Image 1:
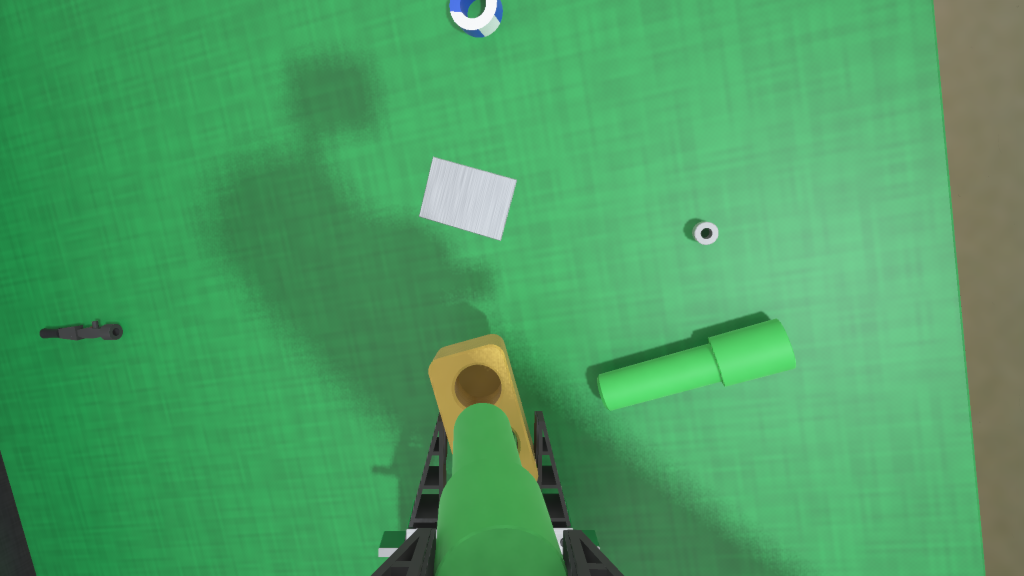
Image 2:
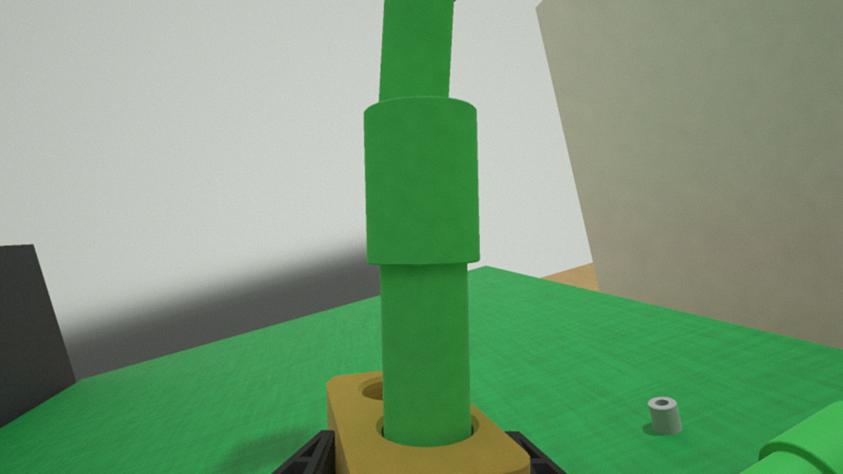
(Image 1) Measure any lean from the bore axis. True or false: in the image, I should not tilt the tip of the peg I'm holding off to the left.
True
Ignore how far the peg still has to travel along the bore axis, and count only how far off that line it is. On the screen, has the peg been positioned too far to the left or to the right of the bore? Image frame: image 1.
It has been positioned too far to the right.
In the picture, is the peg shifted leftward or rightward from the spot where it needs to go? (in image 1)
It's shifted rightward.
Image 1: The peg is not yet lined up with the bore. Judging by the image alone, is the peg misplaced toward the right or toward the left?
Toward the right
